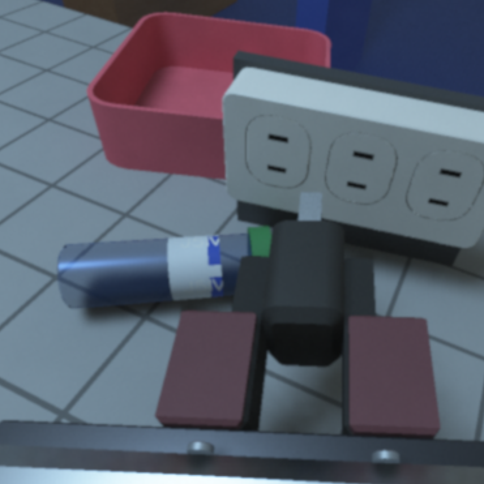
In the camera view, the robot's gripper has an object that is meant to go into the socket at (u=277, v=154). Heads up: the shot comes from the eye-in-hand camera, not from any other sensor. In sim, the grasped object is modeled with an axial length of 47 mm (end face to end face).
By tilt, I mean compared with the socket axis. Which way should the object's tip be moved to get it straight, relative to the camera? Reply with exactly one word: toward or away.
away
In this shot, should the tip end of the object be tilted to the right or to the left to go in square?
It should be tilted to the right.
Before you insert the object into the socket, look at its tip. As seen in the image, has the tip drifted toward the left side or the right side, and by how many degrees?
The left side, 10 degrees
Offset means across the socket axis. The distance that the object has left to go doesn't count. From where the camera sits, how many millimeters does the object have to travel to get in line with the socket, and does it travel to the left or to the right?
16.7 mm, to the left
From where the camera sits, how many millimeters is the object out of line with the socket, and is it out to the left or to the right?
16.7 mm, to the right
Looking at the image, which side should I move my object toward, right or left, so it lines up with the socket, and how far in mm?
Left, 16.7 mm
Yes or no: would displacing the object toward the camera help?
No
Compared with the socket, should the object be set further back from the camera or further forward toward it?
Further back
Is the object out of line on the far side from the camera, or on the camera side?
On the camera side, 5.6 mm.
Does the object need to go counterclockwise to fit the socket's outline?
No
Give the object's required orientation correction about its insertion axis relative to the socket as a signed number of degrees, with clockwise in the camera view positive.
7°
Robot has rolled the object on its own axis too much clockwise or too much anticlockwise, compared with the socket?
anticlockwise
